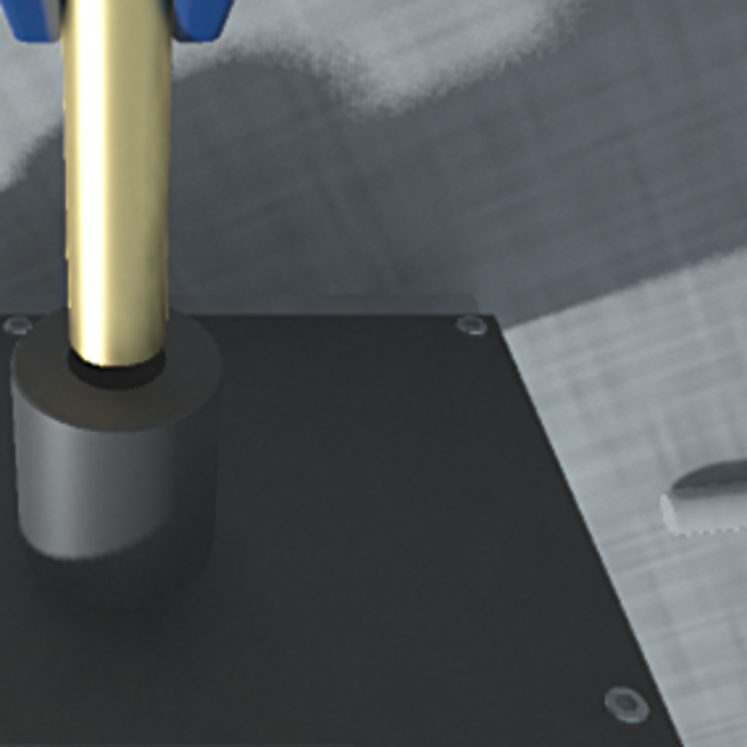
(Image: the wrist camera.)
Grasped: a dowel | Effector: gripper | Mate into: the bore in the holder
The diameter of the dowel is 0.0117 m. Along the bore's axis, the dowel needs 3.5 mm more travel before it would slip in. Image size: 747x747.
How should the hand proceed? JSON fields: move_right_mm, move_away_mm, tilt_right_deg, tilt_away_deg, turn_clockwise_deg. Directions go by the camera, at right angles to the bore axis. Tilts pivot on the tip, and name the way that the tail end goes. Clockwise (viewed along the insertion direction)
{"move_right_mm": -0.1, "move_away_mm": 0.0, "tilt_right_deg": 0, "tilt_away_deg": 0, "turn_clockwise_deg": 0}

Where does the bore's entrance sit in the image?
[116, 358]

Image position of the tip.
[117, 335]

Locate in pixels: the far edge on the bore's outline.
[116, 327]

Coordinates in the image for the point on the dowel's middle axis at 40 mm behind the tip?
[117, 32]

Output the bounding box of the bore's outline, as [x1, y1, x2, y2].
[67, 328, 166, 390]

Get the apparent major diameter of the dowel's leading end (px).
96 px

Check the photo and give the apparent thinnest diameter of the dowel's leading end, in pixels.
59 px

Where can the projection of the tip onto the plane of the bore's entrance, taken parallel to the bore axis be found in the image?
[117, 358]

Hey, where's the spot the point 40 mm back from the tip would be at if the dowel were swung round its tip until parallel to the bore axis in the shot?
[117, 32]
